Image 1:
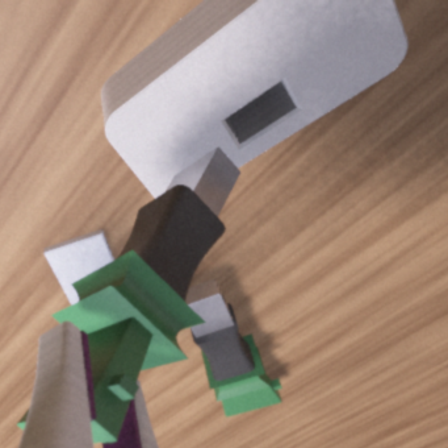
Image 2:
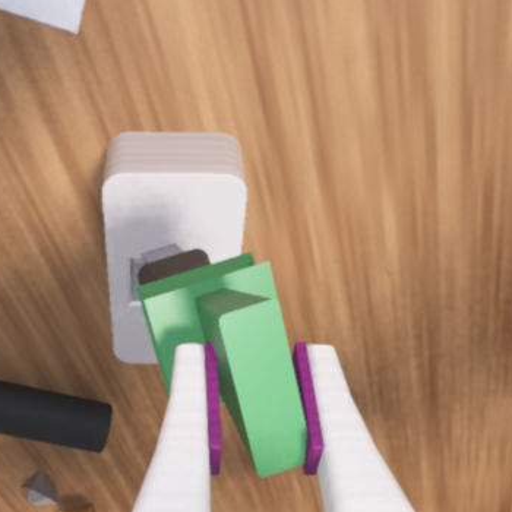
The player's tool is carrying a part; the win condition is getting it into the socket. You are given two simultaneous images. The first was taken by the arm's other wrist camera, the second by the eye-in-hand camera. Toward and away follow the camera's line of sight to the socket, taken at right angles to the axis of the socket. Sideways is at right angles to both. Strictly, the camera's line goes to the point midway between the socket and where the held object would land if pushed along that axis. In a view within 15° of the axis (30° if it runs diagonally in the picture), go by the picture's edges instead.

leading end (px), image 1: x=207, y=172
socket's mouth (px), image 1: x=261, y=115
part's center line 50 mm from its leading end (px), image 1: x=130, y=309
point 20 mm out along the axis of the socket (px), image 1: x=280, y=153
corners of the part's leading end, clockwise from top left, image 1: x=176, y=174, x=218, y=146, x=240, y=170, x=197, y=195
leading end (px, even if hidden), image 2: x=165, y=276
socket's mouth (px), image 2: x=147, y=282
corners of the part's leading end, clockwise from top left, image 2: x=141, y=254, x=173, y=244, x=188, y=298, x=157, y=308
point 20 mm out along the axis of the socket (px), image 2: x=145, y=329
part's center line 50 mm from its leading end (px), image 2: x=212, y=329
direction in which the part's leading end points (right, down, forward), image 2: [-0.19, -0.31, 0.93]
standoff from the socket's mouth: 18 mm
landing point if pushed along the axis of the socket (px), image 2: x=165, y=236
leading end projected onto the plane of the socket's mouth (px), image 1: x=196, y=138

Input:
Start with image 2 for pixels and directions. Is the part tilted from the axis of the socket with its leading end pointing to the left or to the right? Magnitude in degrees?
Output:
left, 9.8°

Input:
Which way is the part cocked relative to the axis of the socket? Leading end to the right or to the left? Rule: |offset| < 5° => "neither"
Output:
left

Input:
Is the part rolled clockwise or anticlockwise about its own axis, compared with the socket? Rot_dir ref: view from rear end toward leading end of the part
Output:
anticlockwise

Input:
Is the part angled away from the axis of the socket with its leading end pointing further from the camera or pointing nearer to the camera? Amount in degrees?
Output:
further, 28.1°

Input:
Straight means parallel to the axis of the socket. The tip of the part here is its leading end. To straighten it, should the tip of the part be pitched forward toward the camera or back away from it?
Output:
The tip should be pitched forward toward the camera.

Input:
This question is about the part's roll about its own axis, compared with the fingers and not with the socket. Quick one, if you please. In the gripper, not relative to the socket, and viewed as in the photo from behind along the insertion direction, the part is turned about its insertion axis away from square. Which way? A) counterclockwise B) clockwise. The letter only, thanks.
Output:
A

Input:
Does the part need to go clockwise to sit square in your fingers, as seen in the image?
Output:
Yes

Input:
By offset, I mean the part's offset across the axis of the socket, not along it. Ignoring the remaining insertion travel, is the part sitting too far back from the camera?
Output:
No.

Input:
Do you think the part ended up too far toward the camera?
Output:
Yes
